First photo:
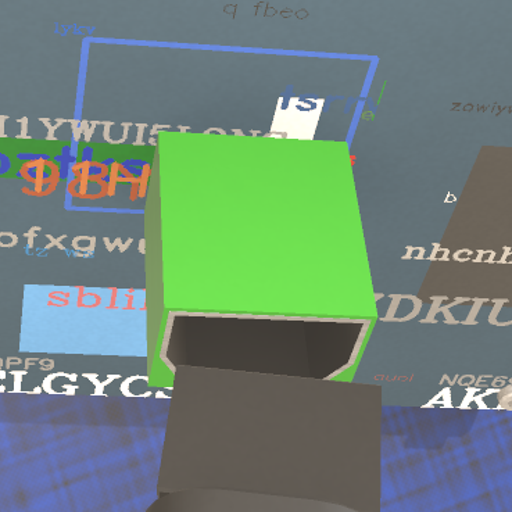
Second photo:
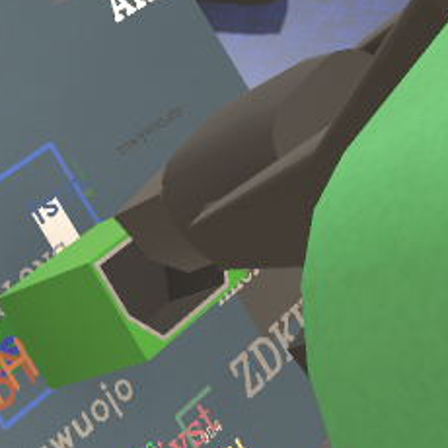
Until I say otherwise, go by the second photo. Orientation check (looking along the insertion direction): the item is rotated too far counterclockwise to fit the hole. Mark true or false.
True

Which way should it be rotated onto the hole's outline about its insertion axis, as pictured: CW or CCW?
CW

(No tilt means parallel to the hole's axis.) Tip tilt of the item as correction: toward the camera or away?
As correction, the tip should be tilted 11° toward the camera.

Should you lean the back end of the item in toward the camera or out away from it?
away

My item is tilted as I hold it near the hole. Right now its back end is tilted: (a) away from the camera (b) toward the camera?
b

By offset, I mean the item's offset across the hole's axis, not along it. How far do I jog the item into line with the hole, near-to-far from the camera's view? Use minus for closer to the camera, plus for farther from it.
+2.2 mm

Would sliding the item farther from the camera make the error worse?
No

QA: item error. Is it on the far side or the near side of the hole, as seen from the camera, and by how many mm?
Near side, 2.2 mm

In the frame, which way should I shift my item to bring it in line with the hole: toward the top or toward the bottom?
bottom

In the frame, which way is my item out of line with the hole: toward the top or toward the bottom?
top
